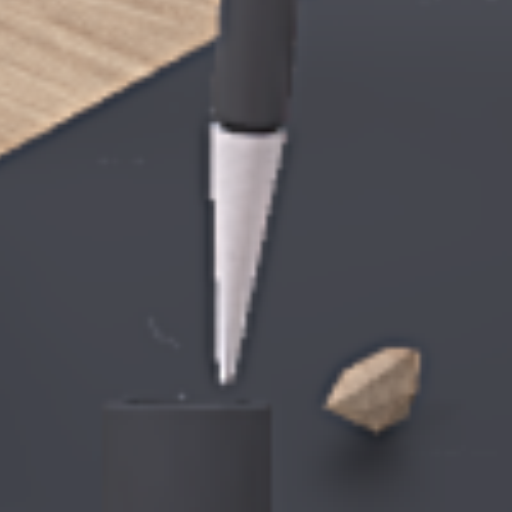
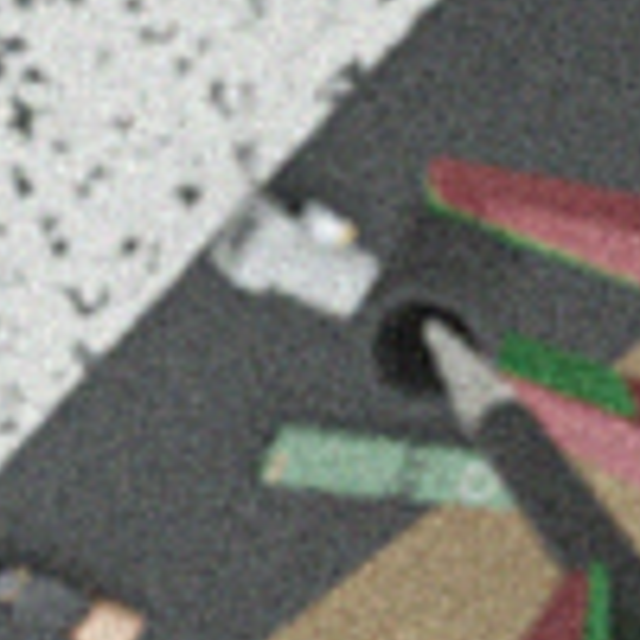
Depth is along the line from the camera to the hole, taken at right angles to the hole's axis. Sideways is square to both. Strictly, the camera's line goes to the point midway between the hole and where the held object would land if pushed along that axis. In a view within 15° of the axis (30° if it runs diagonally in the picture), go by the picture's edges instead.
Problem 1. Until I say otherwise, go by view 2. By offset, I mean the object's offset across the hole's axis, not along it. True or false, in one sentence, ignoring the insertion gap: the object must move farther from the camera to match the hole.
True, it must move farther from the camera.

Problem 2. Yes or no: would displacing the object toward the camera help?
No

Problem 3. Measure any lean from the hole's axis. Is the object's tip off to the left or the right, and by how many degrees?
The left, 23°
